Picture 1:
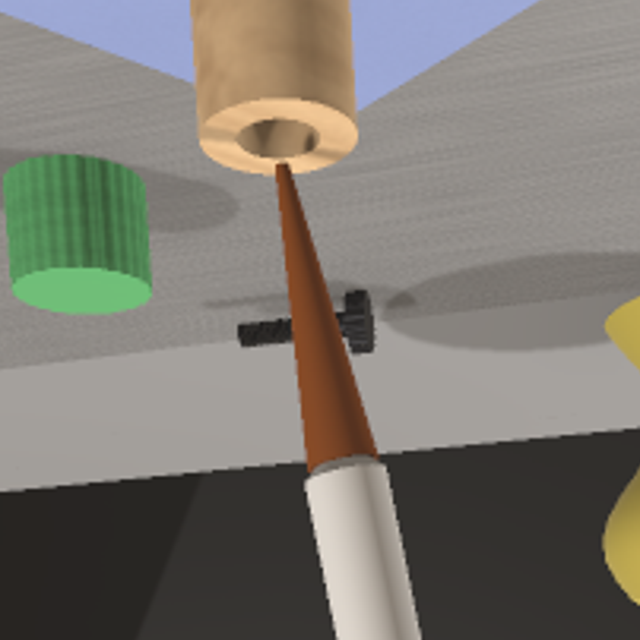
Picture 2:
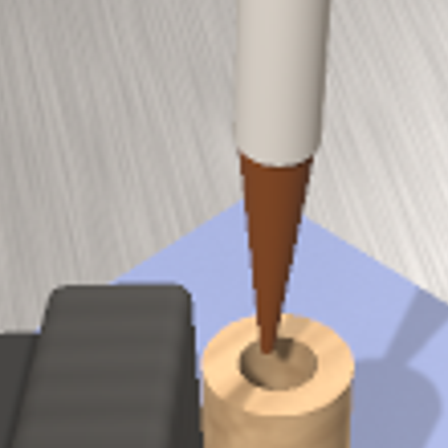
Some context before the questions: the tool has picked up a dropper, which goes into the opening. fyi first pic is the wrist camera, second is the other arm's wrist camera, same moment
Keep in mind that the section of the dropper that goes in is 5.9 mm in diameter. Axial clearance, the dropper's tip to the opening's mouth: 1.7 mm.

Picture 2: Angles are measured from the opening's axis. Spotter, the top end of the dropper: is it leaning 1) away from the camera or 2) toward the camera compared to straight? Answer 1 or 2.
2

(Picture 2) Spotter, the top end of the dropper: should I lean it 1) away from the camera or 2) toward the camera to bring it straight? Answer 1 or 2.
1

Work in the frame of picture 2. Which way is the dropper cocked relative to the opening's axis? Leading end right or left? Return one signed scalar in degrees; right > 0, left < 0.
-0.9

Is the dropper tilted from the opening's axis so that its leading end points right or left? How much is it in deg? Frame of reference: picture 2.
0.9° left

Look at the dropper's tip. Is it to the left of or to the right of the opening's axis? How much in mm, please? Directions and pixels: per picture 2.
0.9 mm left
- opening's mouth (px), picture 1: (278, 139)
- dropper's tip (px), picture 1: (282, 166)
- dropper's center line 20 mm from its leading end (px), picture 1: (332, 413)
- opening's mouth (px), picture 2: (277, 363)
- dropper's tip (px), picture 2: (267, 348)
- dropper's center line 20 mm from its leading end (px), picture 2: (275, 180)
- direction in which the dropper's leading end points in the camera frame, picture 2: [-0.05, 0.69, 0.72]
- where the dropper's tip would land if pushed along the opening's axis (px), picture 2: (266, 363)
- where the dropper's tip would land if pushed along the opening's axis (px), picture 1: (280, 144)

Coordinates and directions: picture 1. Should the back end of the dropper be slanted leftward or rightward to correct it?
It should be slanted leftward.

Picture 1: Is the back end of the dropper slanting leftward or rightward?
It slants rightward.

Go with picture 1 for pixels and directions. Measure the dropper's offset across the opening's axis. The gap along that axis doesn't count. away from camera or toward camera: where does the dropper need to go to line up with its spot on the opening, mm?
toward camera, 0.9 mm

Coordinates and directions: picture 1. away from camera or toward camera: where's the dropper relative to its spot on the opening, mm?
away from camera, 0.9 mm
